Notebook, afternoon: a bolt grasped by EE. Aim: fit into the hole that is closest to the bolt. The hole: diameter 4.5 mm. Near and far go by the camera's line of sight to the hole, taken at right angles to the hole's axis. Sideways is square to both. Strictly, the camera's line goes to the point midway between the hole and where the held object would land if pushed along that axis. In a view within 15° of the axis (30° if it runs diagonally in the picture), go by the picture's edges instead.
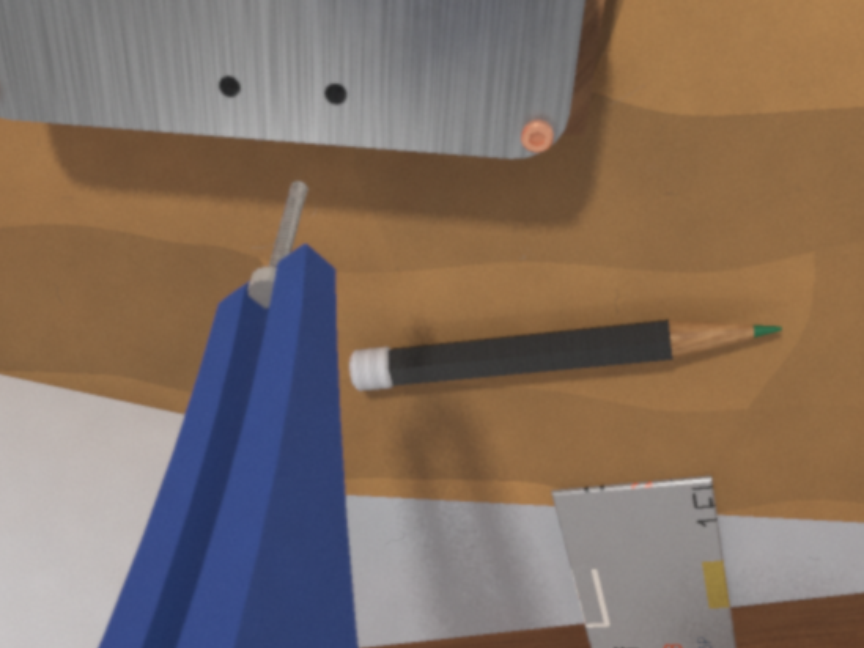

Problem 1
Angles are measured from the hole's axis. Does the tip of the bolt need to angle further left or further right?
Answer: Further right
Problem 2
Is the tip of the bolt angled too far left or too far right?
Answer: Too far left
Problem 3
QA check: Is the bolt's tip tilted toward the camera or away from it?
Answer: The tip is tilted 15° toward the camera.
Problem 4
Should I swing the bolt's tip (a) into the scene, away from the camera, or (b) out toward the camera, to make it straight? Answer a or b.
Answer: a
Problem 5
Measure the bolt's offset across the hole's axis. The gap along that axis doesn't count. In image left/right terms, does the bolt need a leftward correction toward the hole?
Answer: Yes
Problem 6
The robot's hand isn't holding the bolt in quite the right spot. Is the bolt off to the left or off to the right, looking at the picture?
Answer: It's off to the right.
